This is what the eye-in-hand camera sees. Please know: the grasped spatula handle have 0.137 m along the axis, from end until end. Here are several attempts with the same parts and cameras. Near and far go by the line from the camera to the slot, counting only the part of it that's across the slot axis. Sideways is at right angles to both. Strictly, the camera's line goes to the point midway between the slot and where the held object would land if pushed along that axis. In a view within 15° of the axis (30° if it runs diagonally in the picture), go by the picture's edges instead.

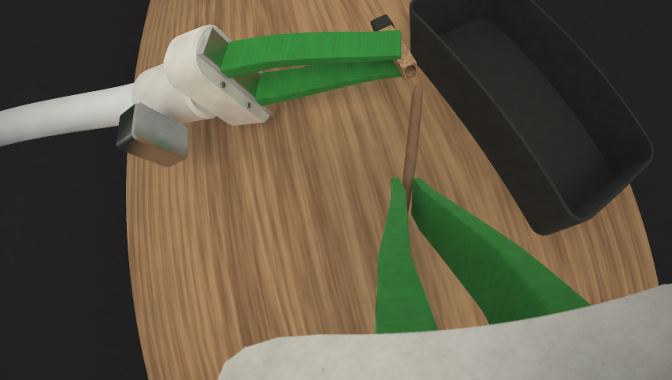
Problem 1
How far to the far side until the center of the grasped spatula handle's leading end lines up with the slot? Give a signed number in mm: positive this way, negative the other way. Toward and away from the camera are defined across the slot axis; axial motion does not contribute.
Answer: -1.4
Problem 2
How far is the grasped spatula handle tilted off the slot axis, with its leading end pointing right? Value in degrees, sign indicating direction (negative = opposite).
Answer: 30
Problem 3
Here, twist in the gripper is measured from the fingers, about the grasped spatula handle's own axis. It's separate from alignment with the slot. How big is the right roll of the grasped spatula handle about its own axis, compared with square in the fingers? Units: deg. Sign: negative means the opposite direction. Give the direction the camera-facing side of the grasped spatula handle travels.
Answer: -1
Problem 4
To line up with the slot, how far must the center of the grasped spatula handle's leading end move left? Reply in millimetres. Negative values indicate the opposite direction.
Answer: -1.2
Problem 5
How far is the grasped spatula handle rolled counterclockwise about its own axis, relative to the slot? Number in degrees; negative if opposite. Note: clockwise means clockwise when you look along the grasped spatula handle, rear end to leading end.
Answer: -17

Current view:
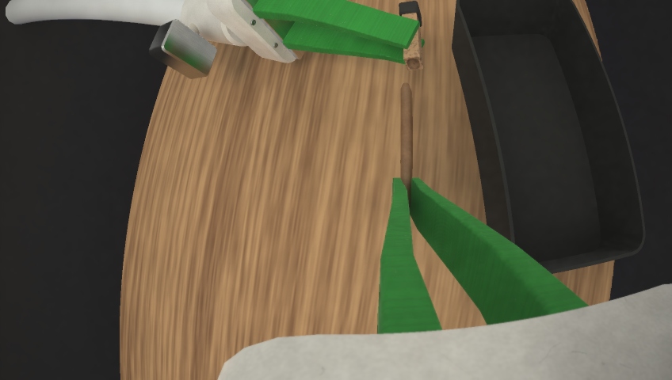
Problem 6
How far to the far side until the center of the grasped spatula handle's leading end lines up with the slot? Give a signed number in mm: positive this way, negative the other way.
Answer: -1.7
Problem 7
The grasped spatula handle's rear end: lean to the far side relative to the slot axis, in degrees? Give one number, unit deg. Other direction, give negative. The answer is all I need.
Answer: 0
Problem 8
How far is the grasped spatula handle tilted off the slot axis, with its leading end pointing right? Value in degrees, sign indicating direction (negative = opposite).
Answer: 0
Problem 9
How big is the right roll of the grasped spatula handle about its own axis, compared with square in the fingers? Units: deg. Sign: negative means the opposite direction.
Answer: -20
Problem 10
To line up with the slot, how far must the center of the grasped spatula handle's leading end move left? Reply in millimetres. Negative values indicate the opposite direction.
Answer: -4.9
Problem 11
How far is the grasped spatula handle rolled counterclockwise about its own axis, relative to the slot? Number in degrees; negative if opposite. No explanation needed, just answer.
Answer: 0

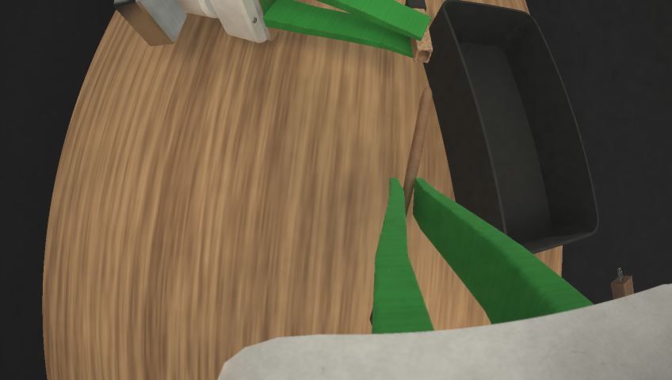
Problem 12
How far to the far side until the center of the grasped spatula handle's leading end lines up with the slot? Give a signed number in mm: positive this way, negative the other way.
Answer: -2.3
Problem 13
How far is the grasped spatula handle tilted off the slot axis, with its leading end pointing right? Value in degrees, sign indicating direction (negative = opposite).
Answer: 15
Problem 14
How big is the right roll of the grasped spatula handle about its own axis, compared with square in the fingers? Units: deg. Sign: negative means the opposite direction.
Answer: 0
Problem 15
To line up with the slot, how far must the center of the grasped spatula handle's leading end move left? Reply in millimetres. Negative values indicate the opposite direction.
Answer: -0.5
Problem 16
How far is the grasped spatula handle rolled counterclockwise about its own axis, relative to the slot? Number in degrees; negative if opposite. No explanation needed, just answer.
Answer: -1
